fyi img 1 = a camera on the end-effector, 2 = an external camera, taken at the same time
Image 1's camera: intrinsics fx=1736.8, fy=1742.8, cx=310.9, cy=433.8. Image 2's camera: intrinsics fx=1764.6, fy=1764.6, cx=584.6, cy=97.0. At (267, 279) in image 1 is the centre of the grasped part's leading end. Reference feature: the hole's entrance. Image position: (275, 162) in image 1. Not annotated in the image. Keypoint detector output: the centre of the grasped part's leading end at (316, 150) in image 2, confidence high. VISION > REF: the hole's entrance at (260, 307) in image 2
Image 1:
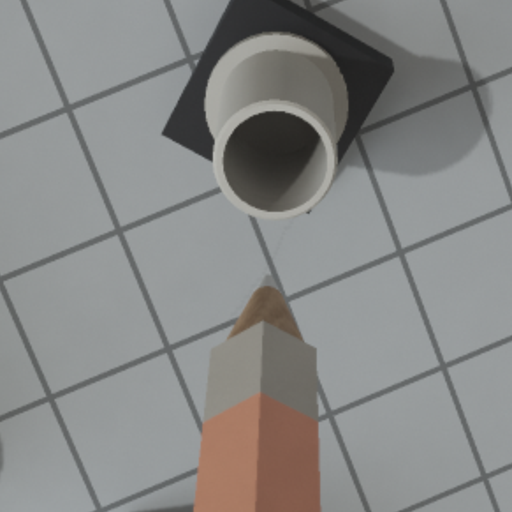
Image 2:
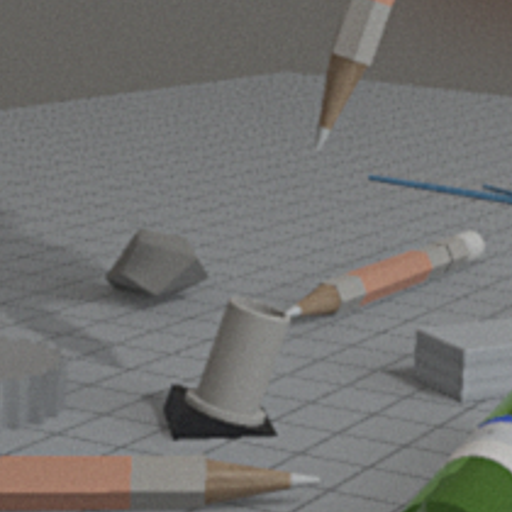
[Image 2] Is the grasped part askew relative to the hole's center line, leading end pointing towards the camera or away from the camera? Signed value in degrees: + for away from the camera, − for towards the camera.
0
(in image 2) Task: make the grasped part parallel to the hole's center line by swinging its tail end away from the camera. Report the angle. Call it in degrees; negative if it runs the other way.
0
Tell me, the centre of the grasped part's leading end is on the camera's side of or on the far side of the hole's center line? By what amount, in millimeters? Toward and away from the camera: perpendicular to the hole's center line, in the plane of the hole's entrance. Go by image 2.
Camera's side, 0.6 mm
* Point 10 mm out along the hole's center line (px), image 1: (274, 188)
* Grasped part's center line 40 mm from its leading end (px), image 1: (260, 463)
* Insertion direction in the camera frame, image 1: [-0.01, -0.45, 0.89]
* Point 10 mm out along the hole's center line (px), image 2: (274, 268)
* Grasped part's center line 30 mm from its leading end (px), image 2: (358, 31)
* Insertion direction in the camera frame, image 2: [-0.34, 0.94, 0.01]
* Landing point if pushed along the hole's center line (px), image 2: (260, 308)
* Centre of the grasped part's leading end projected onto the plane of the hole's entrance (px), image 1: (271, 158)
